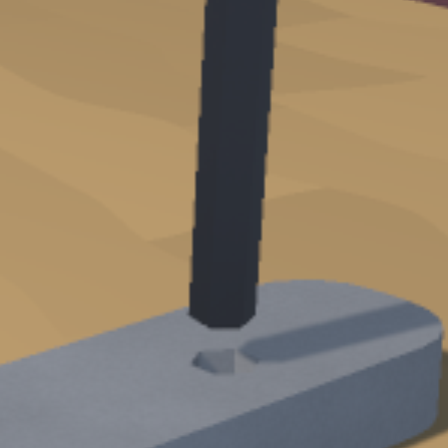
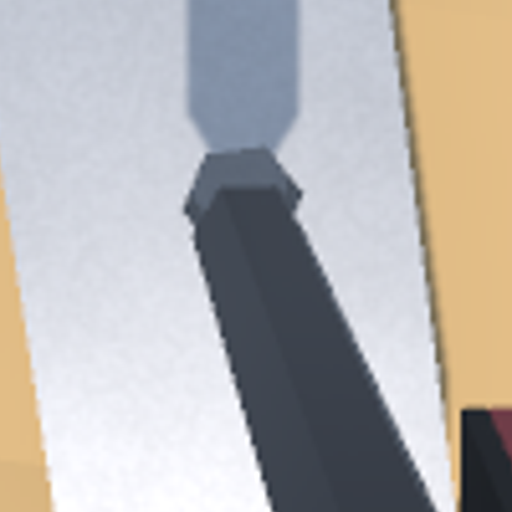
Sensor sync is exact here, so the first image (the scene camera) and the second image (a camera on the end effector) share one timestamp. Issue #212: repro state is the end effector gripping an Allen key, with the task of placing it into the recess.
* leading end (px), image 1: [221, 319]
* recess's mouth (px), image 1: [225, 361]
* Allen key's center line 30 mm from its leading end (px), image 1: [236, 74]
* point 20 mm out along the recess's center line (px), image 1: [230, 203]
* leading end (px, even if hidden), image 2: [248, 232]
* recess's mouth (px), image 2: [242, 202]
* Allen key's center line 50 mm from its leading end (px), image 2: [336, 464]
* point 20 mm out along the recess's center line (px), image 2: [256, 273]
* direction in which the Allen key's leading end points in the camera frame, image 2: [-0.05, -0.16, 0.99]
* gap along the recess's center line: 5.7 mm
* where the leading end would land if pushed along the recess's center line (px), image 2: [244, 213]
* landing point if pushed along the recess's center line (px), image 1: [220, 363]

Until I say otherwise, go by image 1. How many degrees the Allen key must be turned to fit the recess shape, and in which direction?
8.3° counterclockwise

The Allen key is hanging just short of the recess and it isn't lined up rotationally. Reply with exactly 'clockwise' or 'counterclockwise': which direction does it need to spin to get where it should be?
counterclockwise

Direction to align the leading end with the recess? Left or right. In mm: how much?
right, 0.6 mm

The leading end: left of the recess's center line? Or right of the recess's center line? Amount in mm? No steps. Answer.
left, 0.6 mm

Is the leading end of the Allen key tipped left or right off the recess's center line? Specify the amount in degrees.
left, 1.8 degrees

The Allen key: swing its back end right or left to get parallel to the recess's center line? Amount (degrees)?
left, 1.8 degrees

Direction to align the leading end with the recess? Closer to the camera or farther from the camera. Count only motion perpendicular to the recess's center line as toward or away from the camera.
farther

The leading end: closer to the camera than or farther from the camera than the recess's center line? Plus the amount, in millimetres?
closer, 0.6 mm

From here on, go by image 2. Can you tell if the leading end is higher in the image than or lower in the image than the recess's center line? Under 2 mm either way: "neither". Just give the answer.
neither
